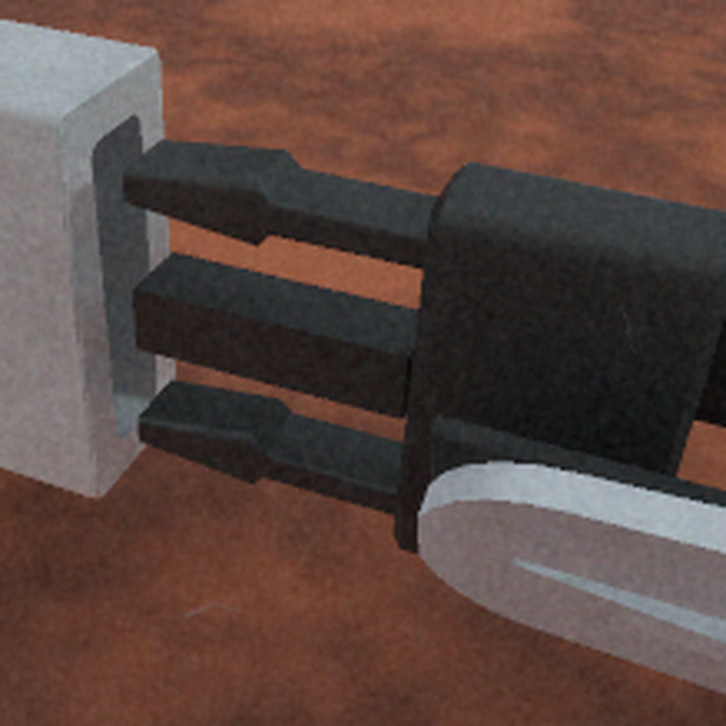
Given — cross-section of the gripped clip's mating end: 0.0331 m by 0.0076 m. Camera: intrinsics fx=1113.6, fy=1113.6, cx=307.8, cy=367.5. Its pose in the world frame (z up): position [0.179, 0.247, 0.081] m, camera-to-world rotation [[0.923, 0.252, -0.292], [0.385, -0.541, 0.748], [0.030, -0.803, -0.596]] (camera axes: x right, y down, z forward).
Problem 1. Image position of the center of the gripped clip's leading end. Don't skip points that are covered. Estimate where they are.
[150, 298]
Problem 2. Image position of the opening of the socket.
[128, 288]
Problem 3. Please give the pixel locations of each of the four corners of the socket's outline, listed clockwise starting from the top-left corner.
[90, 146], [140, 109], [158, 399], [118, 446]
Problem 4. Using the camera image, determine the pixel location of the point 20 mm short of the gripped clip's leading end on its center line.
[349, 348]
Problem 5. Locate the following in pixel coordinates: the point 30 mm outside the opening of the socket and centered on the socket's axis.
[417, 364]
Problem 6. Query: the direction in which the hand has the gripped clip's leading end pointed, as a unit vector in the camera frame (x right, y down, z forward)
[-0.93, -0.24, 0.28]
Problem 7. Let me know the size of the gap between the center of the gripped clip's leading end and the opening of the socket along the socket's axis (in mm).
4.2
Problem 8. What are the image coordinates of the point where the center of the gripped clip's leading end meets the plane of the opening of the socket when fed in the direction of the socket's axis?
[112, 288]
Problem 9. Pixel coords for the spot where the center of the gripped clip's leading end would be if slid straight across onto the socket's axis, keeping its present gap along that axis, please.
[166, 298]
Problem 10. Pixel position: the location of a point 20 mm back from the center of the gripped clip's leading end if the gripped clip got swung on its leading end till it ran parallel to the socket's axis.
[347, 351]
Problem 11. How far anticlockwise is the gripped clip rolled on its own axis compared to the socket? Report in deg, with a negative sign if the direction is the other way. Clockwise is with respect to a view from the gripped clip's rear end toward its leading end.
-2
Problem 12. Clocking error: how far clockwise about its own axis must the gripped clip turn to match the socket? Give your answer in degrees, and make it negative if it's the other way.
-2
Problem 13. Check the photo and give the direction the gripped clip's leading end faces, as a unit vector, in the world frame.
[-1.00, -0.02, 0.00]
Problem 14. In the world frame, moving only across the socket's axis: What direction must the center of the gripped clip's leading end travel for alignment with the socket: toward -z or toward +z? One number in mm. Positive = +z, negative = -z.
-1.6
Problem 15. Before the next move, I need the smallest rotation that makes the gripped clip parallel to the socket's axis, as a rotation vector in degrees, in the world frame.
[0, 0, -1]
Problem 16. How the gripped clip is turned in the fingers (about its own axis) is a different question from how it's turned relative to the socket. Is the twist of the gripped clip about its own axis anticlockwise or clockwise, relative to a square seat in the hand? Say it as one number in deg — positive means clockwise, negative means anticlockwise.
23
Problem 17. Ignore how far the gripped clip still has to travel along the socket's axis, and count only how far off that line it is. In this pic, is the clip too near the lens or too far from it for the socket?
Too near
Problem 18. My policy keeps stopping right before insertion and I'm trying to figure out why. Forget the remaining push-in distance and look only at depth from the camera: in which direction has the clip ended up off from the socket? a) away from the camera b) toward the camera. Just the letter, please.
b
